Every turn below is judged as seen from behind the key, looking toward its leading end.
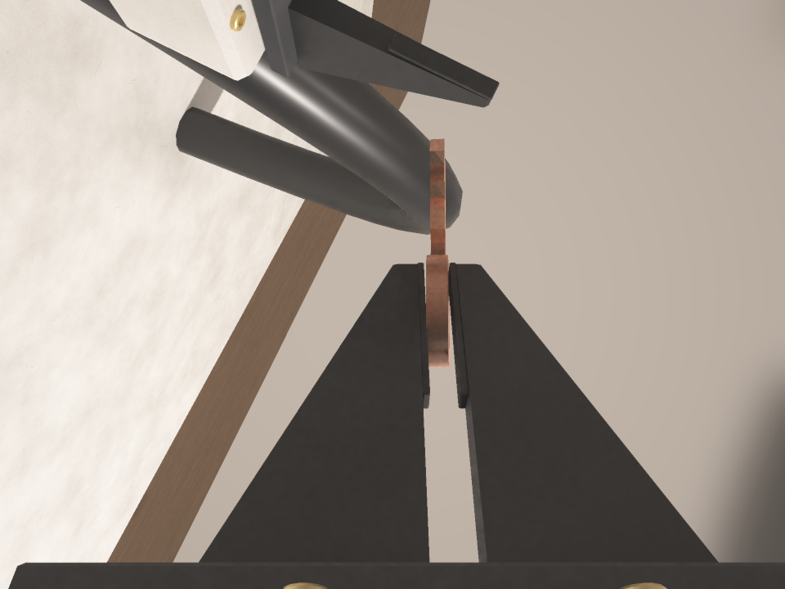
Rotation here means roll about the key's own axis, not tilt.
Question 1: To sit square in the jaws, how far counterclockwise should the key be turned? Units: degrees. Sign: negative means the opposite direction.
-6
